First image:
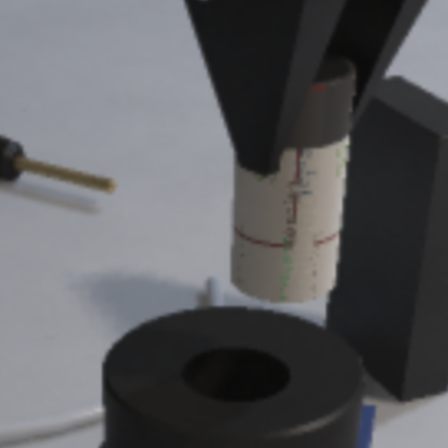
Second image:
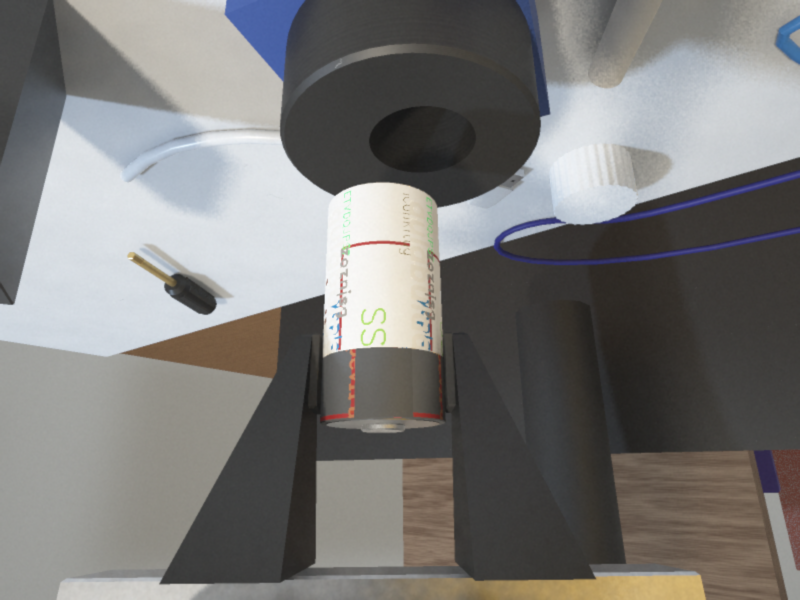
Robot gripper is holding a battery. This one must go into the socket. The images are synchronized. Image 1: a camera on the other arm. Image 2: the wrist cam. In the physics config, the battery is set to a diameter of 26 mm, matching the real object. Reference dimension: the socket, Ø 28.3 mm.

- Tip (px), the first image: [282, 280]
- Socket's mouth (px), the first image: [236, 373]
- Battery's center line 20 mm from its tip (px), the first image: [287, 200]
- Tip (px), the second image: [383, 210]
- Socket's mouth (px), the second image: [422, 142]
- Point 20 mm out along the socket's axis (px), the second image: [424, 209]
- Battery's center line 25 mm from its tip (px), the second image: [383, 310]
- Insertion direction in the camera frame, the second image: [-0.01, -0.95, 0.32]
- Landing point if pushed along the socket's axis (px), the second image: [383, 129]
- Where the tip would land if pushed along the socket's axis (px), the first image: [276, 365]
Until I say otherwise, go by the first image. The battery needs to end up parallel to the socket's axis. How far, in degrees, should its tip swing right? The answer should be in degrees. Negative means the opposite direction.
0
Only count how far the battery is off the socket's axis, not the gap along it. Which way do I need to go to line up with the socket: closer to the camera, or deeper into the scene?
Closer to the camera.
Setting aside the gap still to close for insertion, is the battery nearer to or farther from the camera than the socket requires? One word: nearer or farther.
farther
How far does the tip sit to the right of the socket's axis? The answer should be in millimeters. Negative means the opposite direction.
10.4
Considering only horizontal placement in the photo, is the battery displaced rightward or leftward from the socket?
It's displaced rightward.
